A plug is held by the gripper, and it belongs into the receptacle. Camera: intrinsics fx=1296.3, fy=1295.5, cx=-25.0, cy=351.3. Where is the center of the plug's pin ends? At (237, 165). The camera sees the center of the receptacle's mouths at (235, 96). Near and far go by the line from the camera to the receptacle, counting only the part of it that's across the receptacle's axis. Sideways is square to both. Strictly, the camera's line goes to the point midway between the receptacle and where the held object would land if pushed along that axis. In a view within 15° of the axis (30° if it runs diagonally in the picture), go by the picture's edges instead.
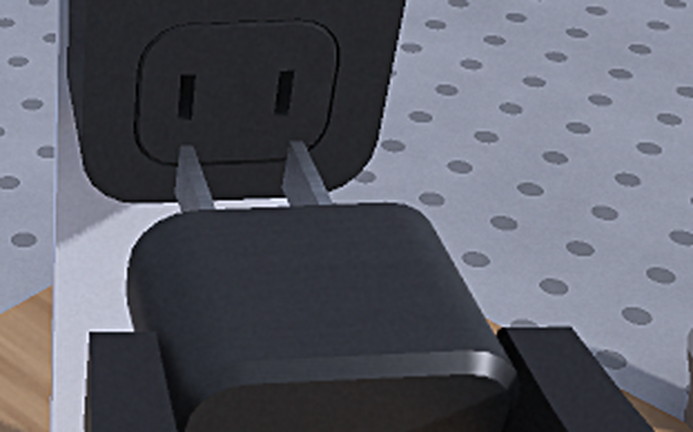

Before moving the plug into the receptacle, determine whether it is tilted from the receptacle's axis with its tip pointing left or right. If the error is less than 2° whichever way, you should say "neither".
neither
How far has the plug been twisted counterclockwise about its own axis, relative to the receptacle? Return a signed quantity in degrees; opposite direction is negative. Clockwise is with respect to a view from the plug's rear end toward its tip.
-1
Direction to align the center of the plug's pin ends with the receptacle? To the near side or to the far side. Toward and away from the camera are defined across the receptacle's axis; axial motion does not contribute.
far side
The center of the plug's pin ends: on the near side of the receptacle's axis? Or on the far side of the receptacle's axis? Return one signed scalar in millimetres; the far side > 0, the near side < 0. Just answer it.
-4.0
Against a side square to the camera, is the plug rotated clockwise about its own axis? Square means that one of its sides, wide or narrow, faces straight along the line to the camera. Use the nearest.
yes
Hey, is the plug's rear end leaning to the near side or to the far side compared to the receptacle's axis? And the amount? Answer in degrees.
1° to the far side
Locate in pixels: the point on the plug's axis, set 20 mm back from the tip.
(278, 269)
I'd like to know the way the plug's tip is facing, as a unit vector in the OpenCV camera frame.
[-0.06, -0.65, 0.76]
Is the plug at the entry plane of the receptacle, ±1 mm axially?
no
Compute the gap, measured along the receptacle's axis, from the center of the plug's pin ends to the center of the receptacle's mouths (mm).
20.9
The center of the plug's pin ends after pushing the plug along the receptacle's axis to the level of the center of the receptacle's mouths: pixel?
(206, 78)
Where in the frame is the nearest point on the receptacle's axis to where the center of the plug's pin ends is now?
(268, 183)
